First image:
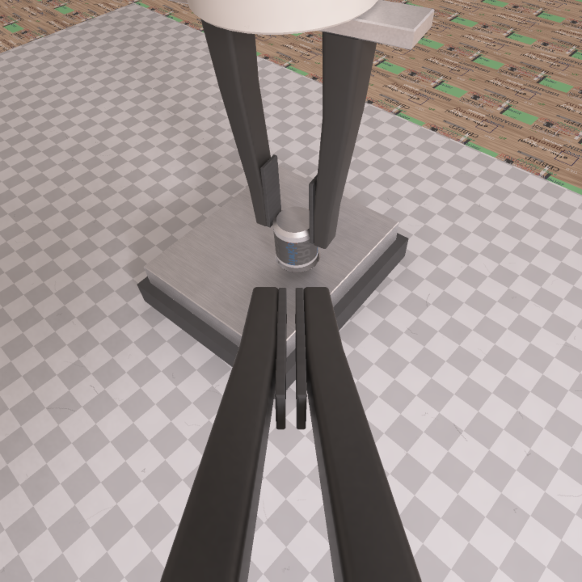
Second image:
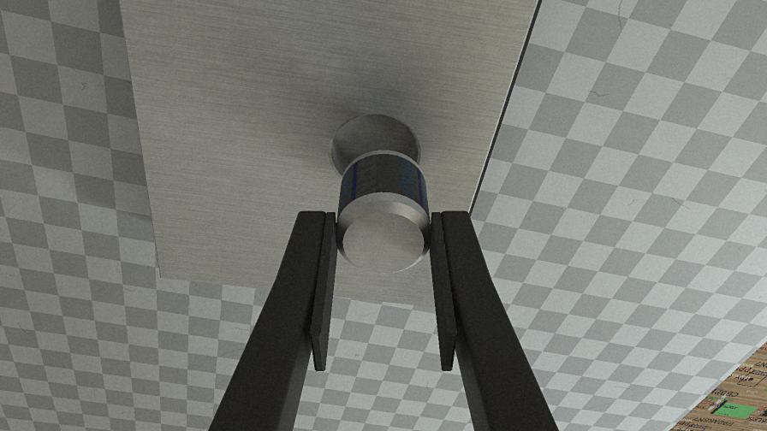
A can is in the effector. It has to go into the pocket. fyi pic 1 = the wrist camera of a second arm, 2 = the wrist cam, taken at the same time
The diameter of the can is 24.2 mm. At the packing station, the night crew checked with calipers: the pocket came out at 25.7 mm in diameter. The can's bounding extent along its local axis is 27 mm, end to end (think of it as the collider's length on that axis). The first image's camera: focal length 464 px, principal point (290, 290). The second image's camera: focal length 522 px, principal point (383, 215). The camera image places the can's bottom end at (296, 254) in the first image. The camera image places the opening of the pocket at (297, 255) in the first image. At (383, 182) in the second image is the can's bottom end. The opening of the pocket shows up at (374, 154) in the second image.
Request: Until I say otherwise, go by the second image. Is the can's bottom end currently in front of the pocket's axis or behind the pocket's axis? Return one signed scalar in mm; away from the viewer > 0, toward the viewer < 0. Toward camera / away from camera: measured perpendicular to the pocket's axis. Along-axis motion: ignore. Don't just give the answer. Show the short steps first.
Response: The second image: leading end at (383, 182), pocket at (374, 154)
The first image: leading end at (296, 254), pocket at (297, 255)
Let g be the gap along the axis, d the offset away from the second image's camera, and s the offset to the right in the second image
s ≈ 2.7 mm
In the second image it looks 7.8 mm out along the axis: 0.52 g + 0.85 d - 0.01 s = 7.8
In the first image it looks 0.4 mm out along the axis: 0.68 g - 0.62 d - 0.39 s = 0.4
Solving: g = 6.8 mm, d = 5.1 mm
So: 5.1

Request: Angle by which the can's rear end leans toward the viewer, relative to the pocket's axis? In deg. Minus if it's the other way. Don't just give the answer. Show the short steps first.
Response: If it were straight, the can would be seen about 35° from end-on
It's seen about 35° from end-on
Its rear end leans 35 - 35 = 0°
So: 0

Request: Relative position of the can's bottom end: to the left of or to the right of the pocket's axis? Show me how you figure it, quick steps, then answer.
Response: Leading end at (383, 182), pocket at (374, 154)
Gap along the axis ≈ 6.7 mm
Pushed straight in, it lands at (383, 169)
Its miss has a component of 9.0 px to the right
Scale that way ≈ 3.37 px/mm
Offset = 9.0 / 3.37 = 2.7 mm
So: Right
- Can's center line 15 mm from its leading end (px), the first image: (296, 235)
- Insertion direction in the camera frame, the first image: [0.04, 0.62, 0.78]
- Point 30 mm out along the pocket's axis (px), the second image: (373, 218)
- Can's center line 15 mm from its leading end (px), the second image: (383, 214)
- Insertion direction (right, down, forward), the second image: [0.00, -0.62, 0.79]
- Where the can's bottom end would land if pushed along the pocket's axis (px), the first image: (297, 262)

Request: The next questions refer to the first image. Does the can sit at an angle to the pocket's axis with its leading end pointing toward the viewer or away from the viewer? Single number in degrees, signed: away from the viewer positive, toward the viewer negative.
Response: 0

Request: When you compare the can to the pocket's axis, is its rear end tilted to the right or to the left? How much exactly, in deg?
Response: 0 degrees
